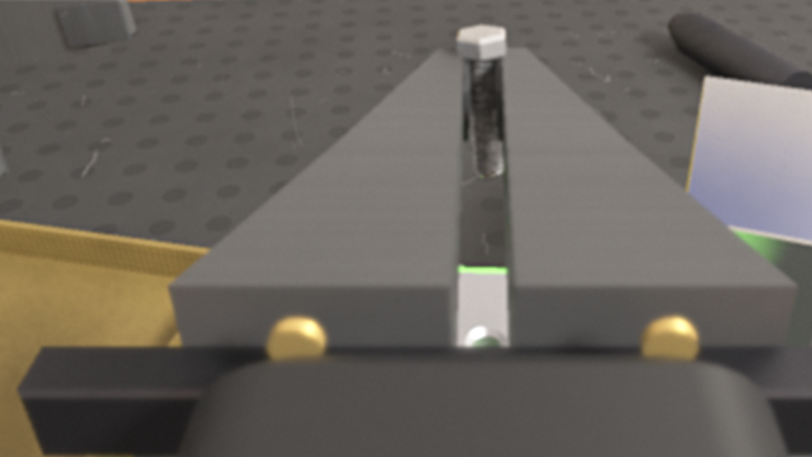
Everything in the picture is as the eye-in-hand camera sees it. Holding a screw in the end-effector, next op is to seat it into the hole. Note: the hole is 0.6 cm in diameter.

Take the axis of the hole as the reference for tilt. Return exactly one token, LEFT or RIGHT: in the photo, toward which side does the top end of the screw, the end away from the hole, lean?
LEFT

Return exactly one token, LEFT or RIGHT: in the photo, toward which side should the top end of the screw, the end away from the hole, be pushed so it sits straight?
RIGHT

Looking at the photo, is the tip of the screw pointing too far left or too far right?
It's pointing too far right.

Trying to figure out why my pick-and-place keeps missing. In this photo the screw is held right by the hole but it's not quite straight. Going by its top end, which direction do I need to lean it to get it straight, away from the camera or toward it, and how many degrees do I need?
Toward the camera, 6°

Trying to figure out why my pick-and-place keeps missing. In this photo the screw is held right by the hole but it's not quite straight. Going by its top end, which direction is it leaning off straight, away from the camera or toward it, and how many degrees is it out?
Away from the camera, 6°

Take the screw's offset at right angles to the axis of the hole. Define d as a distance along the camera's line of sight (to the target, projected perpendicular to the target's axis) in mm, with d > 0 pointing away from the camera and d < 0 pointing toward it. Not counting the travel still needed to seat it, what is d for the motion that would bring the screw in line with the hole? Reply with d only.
0.8

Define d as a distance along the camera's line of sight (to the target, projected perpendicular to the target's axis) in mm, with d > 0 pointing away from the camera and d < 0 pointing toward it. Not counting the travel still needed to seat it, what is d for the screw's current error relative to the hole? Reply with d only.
-0.8
